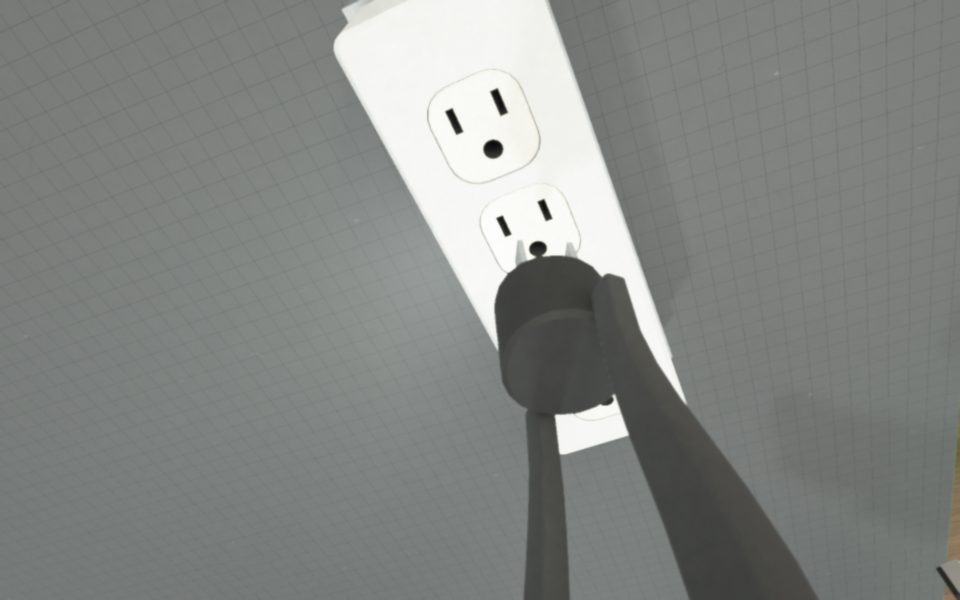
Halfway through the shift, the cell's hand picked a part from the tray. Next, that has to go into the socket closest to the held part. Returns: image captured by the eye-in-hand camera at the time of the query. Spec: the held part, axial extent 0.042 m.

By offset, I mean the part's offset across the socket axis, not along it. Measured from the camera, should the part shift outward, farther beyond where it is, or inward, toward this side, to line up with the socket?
Outward
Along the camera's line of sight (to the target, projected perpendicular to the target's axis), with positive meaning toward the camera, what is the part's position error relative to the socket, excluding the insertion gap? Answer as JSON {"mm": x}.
{"mm": 1.6}
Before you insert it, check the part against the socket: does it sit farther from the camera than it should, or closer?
Closer
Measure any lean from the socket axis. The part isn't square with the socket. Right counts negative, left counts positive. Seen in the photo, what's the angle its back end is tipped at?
-3°
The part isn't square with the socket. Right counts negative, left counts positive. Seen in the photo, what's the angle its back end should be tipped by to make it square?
3°
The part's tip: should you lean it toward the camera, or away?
toward
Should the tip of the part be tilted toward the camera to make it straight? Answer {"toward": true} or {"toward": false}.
{"toward": true}
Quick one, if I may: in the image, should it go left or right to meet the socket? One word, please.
left
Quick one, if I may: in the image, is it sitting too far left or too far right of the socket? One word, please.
right
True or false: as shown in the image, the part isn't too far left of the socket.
True
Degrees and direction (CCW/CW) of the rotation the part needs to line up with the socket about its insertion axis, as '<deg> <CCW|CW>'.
28 CCW
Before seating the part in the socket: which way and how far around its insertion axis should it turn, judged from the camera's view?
counterclockwise 28°
